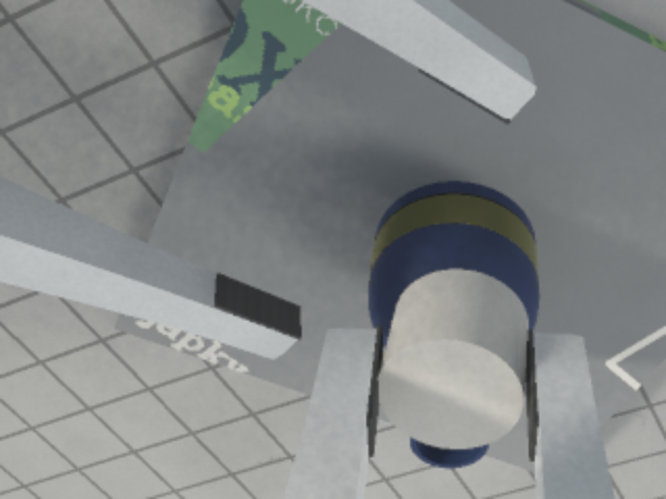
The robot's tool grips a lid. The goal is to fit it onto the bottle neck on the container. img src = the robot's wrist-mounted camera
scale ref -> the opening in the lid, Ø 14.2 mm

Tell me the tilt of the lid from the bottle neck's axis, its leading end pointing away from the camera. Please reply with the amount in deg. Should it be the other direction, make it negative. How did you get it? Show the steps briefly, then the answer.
If it were straight, the lid would be seen about 44° from end-on
It's seen about 39° from end-on
Its back end leans 44 - 39 = 5° towards the camera, so its leading end points away from the camera
Final answer: 5
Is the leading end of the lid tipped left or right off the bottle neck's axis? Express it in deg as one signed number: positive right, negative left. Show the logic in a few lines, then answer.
Leading end at [461, 322]
10 mm back along its center line: [453, 370]
If it were straight, that would be at [460, 375]
The difference has a component of 6.8 px left
At about 7.58 px/mm, that's 6.8 / 7.58 = 0.9 mm
Its back end leans asin(0.9 / 10) = 5° that way, so its leading end points right
Final answer: 5
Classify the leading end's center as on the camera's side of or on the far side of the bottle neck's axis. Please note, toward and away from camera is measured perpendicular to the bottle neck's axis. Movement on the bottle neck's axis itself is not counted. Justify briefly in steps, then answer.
Leading end at [461, 322], bottle neck at [449, 444]
Gap along the axis ≈ 6.1 mm
Pushed straight on, it lands at [462, 293]
Its miss has a component of 150.7 px towards the camera
Scale that way ≈ 4.4 px/mm
Offset = 150.7 / 4.4 = 34.2 mm
Final answer: Camera's side
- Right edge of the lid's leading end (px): [528, 328]
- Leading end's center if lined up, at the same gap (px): [448, 474]
